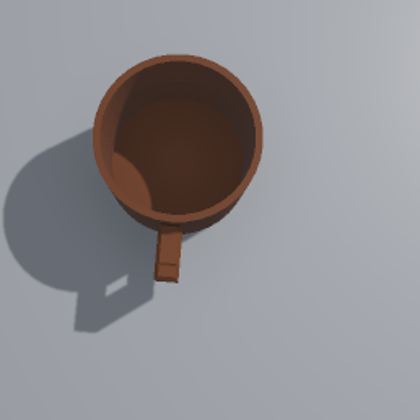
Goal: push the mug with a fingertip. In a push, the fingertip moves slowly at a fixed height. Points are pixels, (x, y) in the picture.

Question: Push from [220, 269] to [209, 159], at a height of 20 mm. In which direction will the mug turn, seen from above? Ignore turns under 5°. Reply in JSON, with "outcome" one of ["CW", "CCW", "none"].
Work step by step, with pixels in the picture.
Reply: In the picture, it goes mostly up.
The center of mass is at [176, 164].
The push's line passes right of the center of mass.
Pushing up, right of the center of mass, turns it counterclockwise.
Answer: {"outcome": "CCW"}
